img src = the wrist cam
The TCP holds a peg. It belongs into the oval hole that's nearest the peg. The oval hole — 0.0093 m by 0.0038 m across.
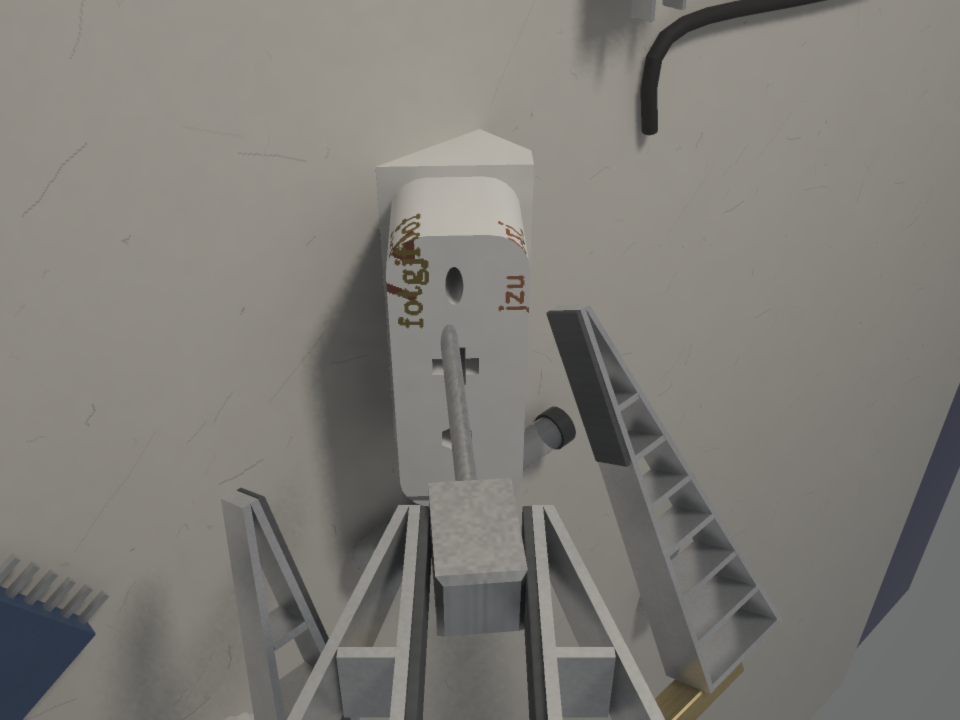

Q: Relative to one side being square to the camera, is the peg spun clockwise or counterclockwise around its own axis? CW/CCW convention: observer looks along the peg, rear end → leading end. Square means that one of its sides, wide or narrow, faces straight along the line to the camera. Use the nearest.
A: Clockwise
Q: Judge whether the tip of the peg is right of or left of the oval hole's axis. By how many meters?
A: Left, 0.001 m
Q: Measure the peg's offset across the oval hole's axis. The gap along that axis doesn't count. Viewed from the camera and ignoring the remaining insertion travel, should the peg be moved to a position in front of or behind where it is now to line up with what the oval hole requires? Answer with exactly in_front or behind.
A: in_front
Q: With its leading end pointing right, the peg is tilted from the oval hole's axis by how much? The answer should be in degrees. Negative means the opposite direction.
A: -3
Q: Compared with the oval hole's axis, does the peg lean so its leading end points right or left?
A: Left
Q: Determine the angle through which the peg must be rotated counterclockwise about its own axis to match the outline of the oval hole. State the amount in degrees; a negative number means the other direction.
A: 0
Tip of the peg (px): [449, 342]
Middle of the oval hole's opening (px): [454, 286]
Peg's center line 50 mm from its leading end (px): [472, 531]
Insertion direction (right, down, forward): [-0.04, -0.59, 0.81]
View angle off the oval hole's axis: 32 degrees
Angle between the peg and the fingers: 6 degrees
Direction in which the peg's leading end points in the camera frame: [-0.09, -0.58, 0.81]
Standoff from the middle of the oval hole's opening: 0.019 m
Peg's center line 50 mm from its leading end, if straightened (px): [453, 534]
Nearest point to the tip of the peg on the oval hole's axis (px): [456, 337]
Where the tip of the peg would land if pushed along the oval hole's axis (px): [448, 290]
